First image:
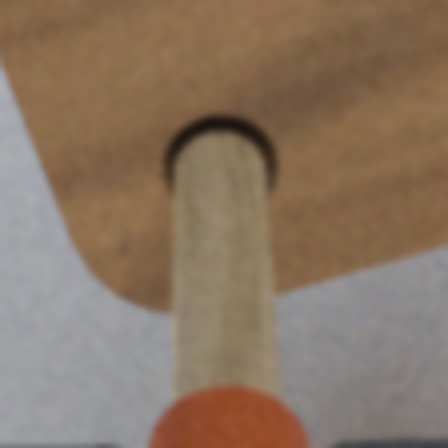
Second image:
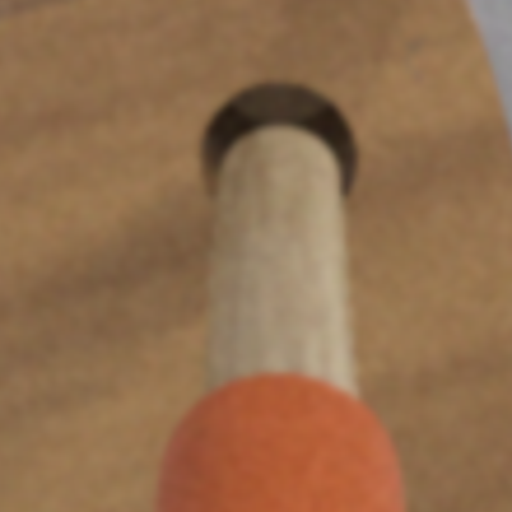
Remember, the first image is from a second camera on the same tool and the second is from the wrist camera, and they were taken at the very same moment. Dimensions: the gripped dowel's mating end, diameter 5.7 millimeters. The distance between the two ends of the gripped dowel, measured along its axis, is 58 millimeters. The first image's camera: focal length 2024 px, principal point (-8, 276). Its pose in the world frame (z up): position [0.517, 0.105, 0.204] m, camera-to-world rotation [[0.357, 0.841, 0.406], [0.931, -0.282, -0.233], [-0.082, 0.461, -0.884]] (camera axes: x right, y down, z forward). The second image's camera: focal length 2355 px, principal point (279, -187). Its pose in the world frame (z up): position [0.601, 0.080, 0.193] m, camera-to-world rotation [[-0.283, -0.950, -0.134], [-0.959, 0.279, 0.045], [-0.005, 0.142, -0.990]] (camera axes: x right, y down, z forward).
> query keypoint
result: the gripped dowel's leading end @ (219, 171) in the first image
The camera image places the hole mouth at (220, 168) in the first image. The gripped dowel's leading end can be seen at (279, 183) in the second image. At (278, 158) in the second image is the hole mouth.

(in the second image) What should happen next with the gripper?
It's lined up and straight, so push it straight in.
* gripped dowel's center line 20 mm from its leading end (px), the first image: (224, 320)
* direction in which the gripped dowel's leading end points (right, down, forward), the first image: [0.09, -0.46, 0.88]
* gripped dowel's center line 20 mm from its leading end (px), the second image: (279, 336)
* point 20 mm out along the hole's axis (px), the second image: (275, 303)
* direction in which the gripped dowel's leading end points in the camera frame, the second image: [0.00, -0.14, 0.99]
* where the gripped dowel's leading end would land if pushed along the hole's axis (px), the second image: (279, 171)
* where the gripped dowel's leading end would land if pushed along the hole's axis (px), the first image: (219, 159)
